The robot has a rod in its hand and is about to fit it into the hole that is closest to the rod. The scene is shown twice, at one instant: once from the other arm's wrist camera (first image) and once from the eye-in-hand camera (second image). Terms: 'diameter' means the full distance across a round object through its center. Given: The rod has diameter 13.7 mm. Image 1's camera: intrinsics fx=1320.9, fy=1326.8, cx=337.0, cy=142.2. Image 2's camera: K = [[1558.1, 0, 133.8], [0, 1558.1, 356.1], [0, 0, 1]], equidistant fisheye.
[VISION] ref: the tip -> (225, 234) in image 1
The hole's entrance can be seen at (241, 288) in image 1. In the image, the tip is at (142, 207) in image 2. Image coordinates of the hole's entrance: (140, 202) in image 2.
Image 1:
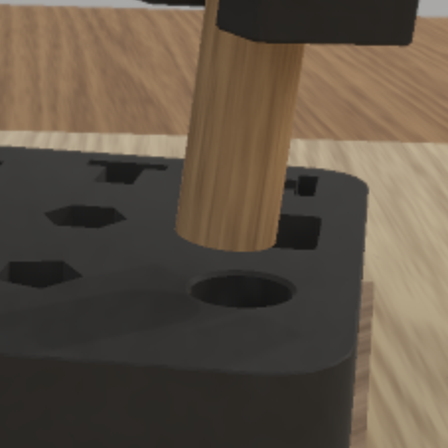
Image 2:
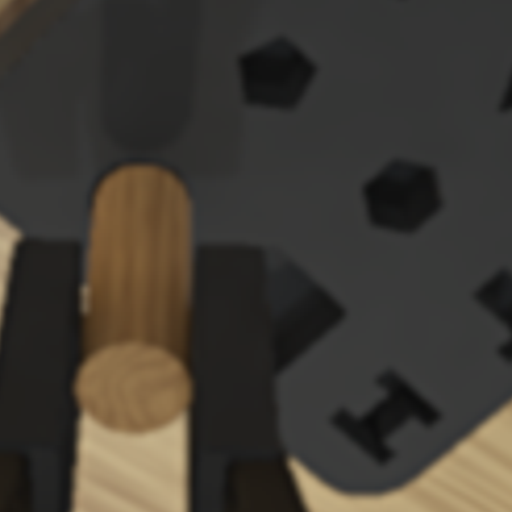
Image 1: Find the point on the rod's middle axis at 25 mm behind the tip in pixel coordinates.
(251, 54)
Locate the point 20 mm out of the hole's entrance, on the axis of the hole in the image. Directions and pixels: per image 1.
(247, 147)
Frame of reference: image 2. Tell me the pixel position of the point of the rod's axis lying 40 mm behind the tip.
(134, 365)
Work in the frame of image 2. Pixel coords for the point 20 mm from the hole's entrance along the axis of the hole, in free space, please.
(145, 263)
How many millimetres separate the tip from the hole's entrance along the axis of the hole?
8.3 mm
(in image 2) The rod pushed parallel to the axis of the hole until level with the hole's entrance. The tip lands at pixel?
(140, 183)
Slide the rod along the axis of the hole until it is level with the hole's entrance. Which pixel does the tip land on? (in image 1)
(223, 292)
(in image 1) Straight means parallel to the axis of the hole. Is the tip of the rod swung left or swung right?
It's swung left.
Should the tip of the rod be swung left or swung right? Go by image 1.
It should be swung right.
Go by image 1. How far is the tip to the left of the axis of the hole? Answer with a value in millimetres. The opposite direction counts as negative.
2.5
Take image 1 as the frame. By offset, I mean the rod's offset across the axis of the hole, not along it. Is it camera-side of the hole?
Yes.
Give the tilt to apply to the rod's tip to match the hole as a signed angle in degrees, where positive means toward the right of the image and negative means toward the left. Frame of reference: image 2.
-4°
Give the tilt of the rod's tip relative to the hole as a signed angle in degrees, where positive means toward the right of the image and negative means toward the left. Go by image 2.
+4°
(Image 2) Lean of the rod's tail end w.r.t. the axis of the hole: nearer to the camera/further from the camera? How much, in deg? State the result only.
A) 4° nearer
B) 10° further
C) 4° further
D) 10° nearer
C
